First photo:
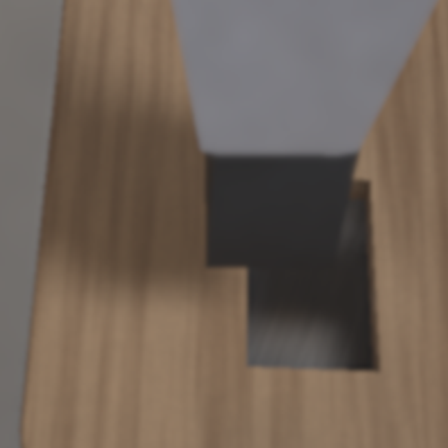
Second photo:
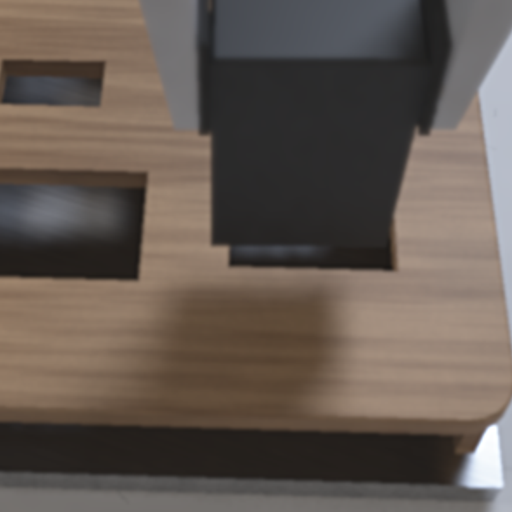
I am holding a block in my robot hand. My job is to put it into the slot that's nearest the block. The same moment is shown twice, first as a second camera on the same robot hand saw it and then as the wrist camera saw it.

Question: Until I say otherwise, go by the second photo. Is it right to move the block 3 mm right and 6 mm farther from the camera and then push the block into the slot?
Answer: Yes. It's already straight, so go ahead.

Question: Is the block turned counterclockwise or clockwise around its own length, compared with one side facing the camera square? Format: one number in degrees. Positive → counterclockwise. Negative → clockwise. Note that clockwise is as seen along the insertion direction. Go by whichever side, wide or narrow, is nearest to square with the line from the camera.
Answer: +8

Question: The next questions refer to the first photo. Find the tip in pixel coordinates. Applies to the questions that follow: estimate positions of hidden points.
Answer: (264, 175)

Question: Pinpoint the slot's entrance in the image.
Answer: (311, 269)

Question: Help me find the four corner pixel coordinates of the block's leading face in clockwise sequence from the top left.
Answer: (208, 90), (314, 92), (325, 267), (211, 265)

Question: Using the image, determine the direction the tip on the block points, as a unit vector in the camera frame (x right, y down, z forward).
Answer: [-0.01, 0.52, 0.85]

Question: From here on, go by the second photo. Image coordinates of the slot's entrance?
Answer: (312, 229)

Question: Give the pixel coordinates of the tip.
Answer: (296, 210)

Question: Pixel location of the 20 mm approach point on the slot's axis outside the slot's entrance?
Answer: (323, 142)

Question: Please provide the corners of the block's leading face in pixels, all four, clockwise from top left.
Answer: (215, 176), (374, 176), (381, 245), (215, 245)

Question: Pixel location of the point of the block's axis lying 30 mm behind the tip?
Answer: (314, 51)

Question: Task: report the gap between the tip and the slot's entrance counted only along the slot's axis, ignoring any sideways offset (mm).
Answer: 13 mm

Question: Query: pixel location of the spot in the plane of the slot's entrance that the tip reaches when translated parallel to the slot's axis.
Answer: (291, 263)

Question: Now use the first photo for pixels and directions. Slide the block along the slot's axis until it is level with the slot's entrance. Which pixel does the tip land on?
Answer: (256, 242)
